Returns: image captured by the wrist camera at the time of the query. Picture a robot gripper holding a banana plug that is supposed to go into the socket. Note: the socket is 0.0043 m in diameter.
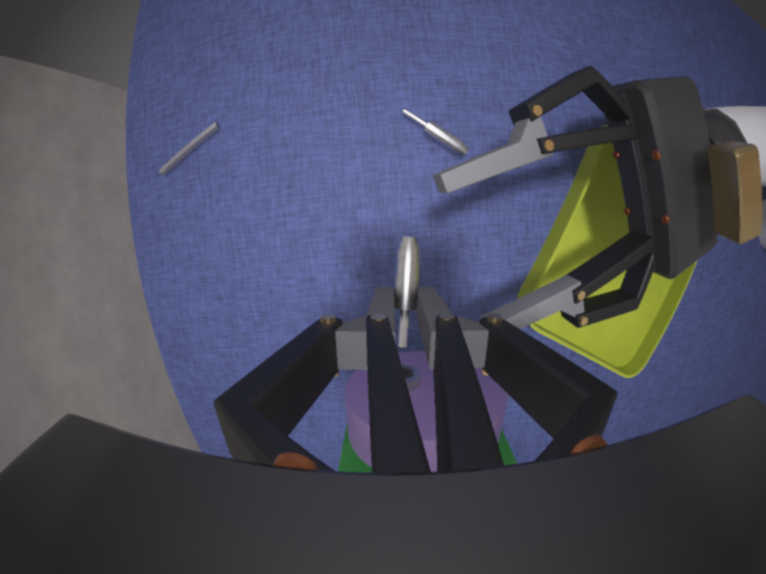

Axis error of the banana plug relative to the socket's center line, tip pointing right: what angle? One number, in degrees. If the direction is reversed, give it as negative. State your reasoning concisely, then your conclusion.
Tip at (402, 347)
30 mm back along its center line: (406, 279)
If it were straight, that would be at (403, 281)
The difference has a component of 3.5 px right
At about 2.39 px/mm, that's 3.5 / 2.39 = 1.5 mm
Its back end leans asin(1.5 / 30) = 3° that way, so its tip points left
Answer: -3
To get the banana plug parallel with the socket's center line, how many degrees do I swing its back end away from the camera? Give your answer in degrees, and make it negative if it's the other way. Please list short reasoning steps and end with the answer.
If it were straight, the banana plug would be seen about 65° from end-on
It's seen about 70° from end-on
Its back end leans 70 - 65 = 5° away from the camera, so its tip points towards the camera
Answer: -5
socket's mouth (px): (403, 373)
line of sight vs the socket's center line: 60 deg
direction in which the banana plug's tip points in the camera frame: [-0.05, 0.99, 0.16]
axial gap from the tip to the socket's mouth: 13.4 mm
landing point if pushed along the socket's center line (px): (401, 373)
